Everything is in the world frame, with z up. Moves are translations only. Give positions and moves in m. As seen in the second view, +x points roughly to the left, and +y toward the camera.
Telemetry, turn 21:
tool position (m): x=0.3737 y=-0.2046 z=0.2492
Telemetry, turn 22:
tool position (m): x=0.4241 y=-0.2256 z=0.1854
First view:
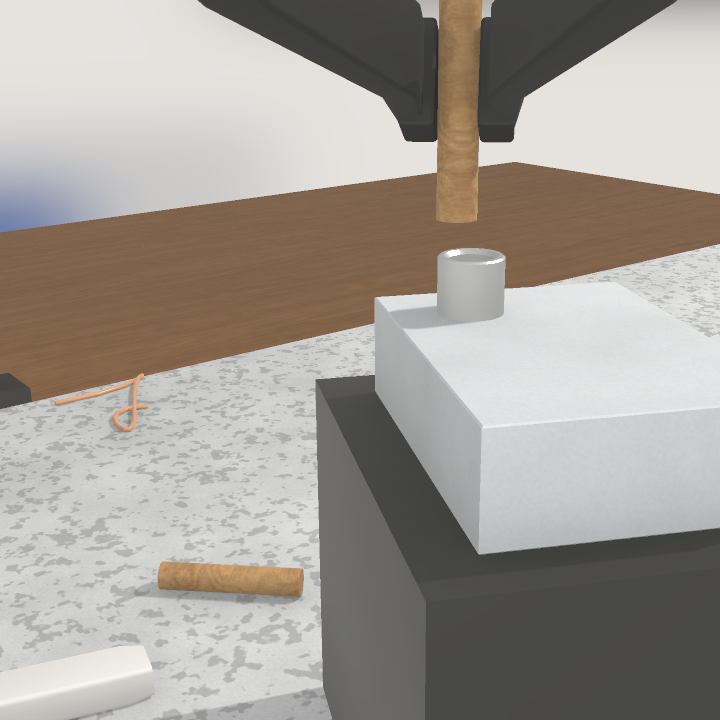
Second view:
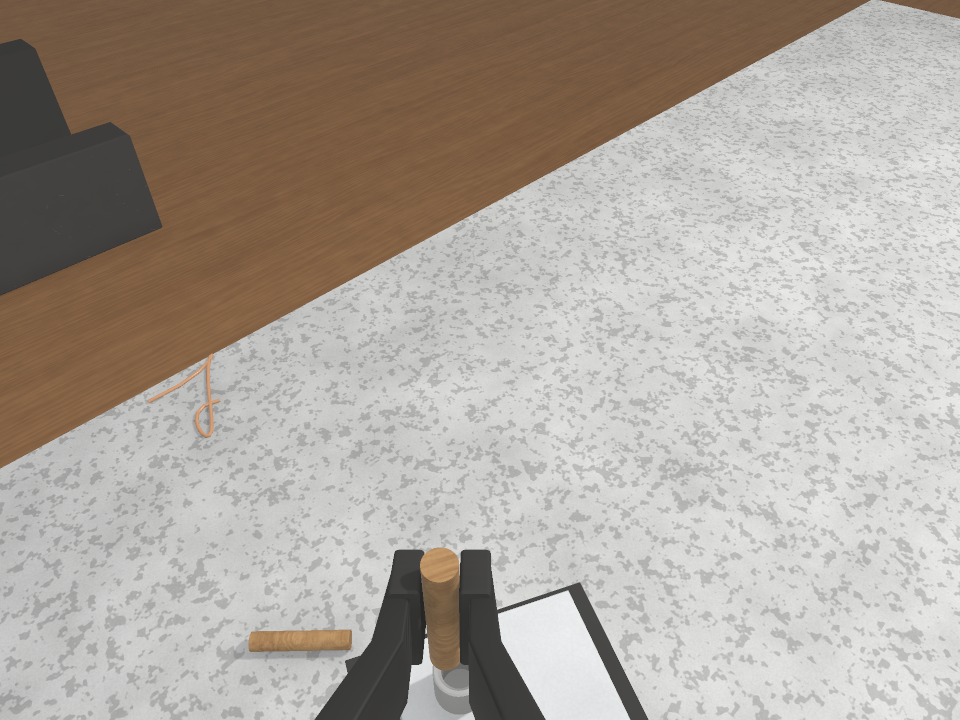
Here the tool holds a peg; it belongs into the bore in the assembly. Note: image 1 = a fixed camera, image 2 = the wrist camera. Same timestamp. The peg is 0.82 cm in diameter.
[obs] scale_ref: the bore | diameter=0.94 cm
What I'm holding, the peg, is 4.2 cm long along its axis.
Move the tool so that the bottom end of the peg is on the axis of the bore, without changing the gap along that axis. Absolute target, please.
x=0.4210 y=-0.2249 z=0.1854
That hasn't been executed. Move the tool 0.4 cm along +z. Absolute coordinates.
x=0.4241 y=-0.2256 z=0.1894
